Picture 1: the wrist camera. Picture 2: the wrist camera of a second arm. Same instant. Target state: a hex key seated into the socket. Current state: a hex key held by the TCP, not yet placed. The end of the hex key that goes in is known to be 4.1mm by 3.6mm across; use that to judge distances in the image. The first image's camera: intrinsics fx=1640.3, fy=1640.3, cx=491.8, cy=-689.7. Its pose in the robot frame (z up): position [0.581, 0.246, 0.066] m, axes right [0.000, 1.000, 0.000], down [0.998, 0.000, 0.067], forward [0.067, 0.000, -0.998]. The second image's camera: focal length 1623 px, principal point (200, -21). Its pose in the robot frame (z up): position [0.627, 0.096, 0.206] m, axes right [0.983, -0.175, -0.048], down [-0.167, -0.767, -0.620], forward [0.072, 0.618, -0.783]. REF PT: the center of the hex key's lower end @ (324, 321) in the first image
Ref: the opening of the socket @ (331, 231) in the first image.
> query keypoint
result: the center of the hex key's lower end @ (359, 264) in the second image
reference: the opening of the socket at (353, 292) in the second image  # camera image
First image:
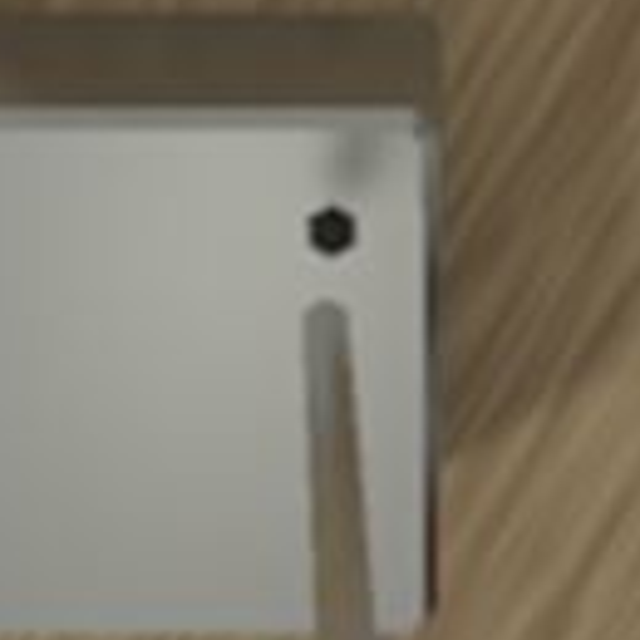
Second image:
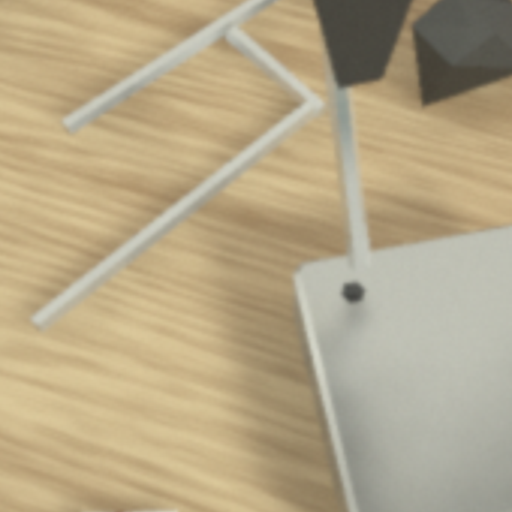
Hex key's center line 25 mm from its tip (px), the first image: (340, 566)
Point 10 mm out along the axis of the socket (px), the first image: (319, 313)
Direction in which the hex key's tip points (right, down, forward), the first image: [-0.14, 0.00, 0.99]
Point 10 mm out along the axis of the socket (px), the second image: (354, 266)
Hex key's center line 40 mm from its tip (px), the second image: (343, 120)
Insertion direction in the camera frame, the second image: [0.05, 0.62, 0.78]
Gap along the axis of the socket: 9.5 mm
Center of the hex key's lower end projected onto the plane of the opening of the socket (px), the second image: (358, 289)
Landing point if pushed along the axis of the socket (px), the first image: (336, 243)
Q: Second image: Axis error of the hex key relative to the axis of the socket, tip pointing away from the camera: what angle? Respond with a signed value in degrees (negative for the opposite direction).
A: -7
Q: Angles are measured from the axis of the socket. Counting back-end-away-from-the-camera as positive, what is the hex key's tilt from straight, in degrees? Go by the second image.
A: 7 degrees
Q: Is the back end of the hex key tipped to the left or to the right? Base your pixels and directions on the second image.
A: left
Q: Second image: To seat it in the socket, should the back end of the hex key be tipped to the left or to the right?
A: right
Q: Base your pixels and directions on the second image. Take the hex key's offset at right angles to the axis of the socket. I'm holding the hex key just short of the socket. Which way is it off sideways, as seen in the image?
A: Right.
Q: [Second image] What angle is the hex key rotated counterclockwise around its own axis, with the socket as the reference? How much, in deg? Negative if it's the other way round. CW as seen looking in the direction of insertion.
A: 0
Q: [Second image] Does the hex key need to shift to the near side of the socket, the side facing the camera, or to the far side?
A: near
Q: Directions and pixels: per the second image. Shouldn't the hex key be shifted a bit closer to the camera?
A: Yes
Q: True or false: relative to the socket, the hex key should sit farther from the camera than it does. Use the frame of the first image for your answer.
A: False
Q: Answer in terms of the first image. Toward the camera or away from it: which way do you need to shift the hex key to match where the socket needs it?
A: Toward
